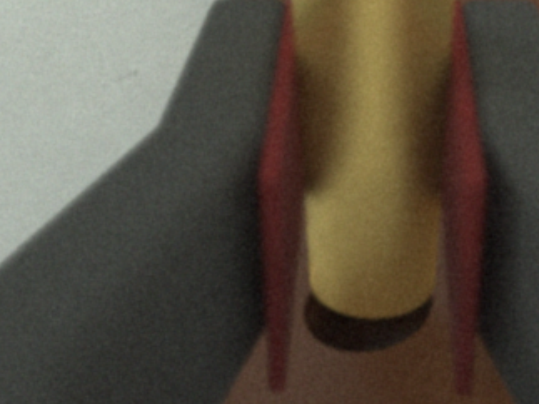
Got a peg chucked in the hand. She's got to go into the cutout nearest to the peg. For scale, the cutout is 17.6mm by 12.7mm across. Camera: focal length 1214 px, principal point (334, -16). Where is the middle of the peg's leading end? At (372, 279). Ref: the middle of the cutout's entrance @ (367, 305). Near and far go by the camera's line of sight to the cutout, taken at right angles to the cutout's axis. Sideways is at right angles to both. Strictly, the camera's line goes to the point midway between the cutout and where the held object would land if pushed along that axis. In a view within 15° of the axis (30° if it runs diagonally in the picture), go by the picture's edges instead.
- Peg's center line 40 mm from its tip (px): (372, 63)
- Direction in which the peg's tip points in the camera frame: [0.02, 0.71, 0.70]
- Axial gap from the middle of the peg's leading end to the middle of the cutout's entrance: 11.1 mm
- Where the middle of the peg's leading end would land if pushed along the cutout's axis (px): (389, 315)
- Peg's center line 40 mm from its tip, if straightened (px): (290, 109)
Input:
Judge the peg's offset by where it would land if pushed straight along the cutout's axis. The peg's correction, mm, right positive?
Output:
-2.0 mm
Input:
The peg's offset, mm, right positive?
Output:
2.0 mm
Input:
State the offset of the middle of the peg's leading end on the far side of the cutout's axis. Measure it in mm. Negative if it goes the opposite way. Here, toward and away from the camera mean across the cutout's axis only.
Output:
-2.7
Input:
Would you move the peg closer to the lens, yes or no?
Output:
No
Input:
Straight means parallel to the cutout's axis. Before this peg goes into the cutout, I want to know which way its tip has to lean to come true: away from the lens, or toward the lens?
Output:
Away from the lens
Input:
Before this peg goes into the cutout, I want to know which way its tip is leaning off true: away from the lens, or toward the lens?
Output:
Toward the lens
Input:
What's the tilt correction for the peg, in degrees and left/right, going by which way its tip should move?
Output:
14° right
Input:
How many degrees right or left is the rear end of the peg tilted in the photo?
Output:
14° right.
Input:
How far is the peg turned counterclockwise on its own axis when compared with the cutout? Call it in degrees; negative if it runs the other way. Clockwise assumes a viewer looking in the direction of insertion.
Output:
-3
